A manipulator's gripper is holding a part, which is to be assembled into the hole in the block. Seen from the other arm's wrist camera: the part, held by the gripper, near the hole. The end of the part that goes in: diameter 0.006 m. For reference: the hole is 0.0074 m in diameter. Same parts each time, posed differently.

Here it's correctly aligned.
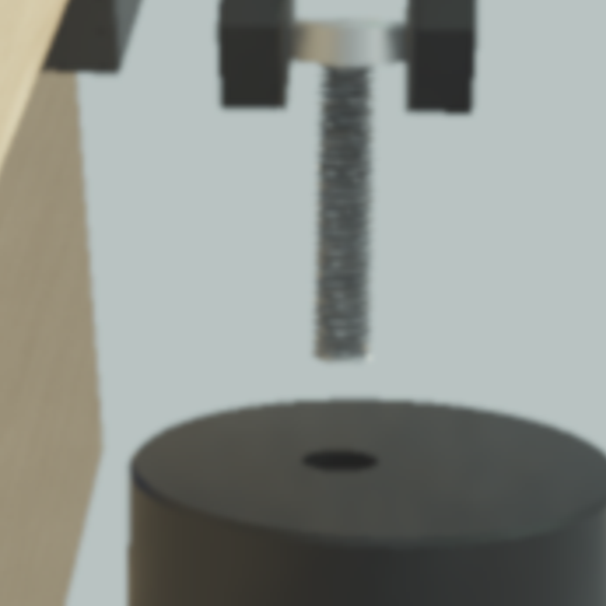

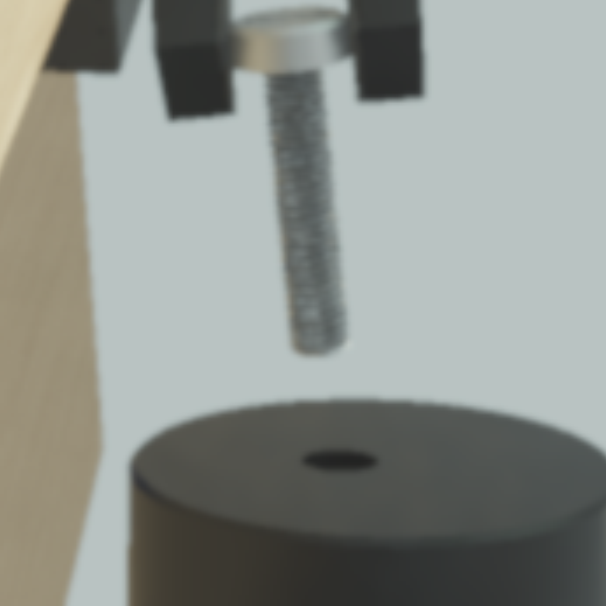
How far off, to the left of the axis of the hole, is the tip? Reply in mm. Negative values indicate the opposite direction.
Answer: 2
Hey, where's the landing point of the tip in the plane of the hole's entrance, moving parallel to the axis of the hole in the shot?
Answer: (318, 459)

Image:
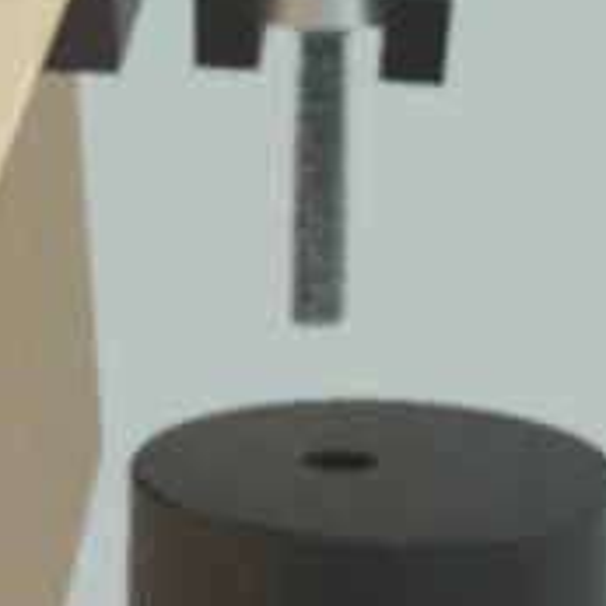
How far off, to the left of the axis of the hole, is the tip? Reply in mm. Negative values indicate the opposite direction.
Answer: 2
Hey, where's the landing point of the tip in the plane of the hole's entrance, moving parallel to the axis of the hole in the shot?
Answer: (315, 458)

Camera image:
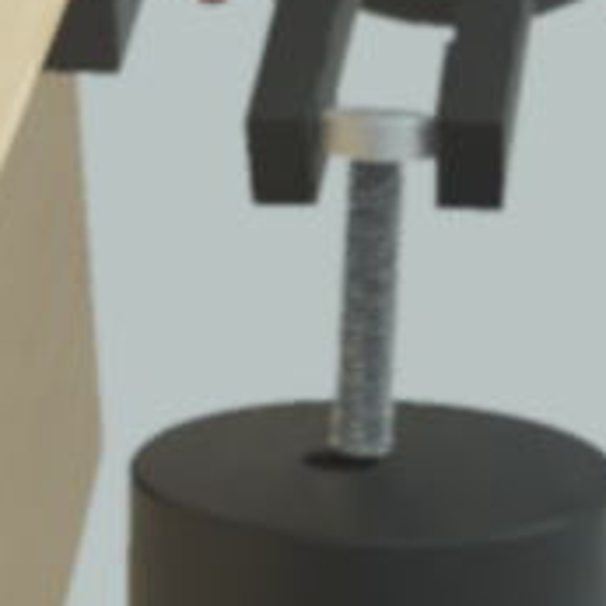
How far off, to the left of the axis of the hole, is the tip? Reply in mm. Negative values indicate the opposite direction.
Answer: -2
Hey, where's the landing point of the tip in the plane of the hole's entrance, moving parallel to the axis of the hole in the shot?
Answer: (360, 461)

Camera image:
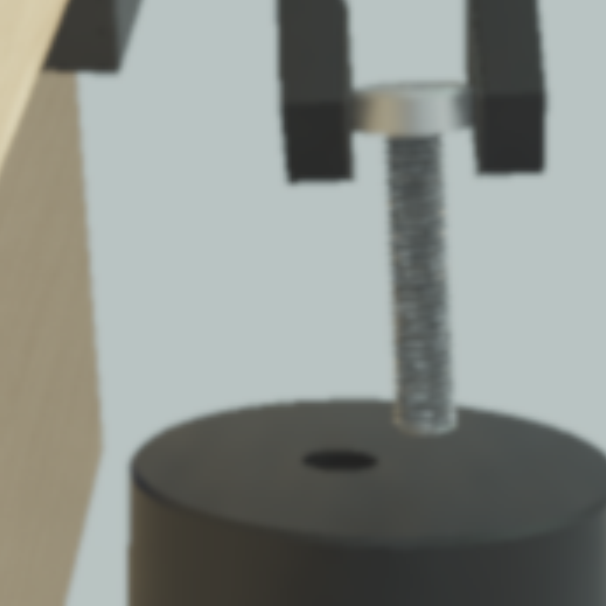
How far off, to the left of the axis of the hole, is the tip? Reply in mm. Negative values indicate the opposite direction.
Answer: -8
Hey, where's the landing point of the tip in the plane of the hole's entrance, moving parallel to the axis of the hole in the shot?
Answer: (424, 470)

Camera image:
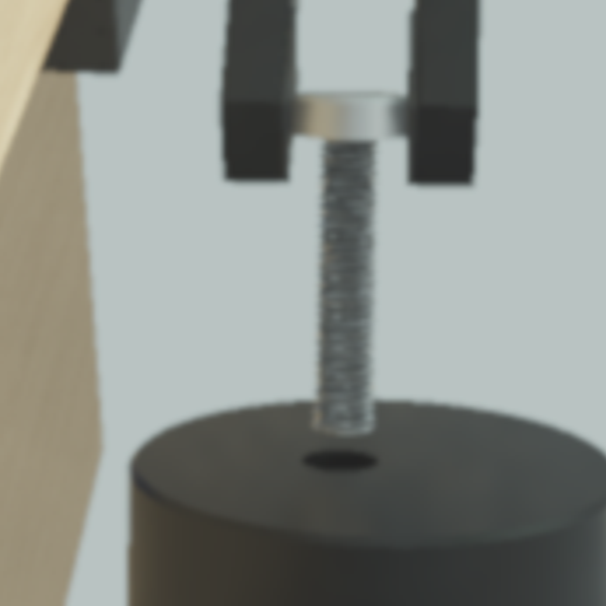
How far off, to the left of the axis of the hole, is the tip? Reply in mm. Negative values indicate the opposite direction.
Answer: 0
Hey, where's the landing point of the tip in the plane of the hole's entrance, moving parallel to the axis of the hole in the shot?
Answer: (342, 459)

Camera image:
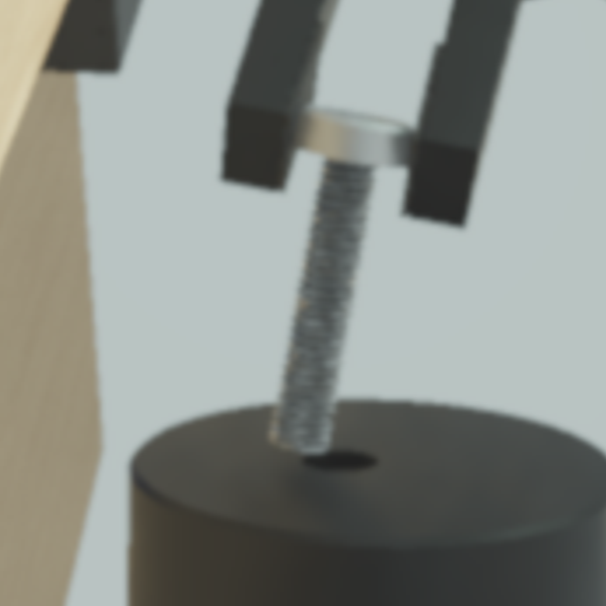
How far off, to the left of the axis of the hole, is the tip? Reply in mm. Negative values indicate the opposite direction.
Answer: 4
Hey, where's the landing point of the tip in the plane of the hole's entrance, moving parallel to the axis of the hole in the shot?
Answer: (297, 458)

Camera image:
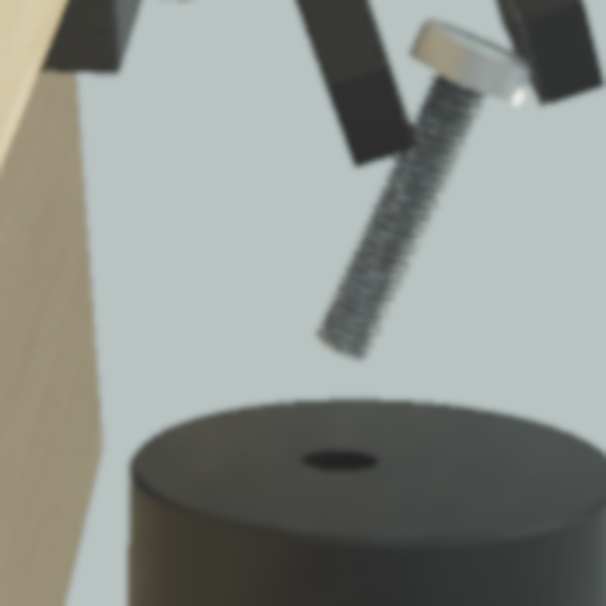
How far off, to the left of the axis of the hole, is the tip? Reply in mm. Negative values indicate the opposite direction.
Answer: 0
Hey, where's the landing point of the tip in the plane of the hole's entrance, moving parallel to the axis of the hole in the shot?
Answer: (339, 460)
